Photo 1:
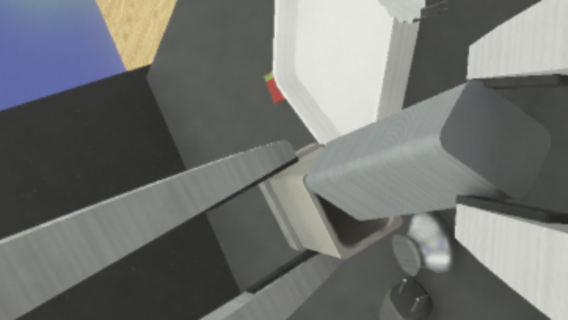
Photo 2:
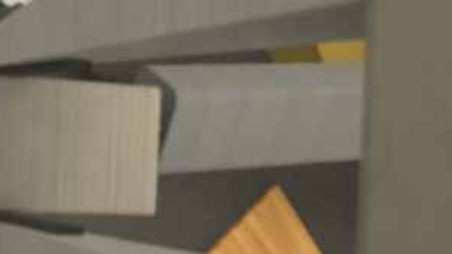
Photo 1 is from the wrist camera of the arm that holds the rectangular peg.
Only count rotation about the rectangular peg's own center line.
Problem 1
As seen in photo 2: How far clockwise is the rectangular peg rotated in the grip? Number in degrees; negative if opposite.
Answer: -29
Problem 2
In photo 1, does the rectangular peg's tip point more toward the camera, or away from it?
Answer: away
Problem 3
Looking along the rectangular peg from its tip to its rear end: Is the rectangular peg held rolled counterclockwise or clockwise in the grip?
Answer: counterclockwise
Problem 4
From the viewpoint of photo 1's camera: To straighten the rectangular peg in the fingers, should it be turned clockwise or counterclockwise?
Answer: counterclockwise
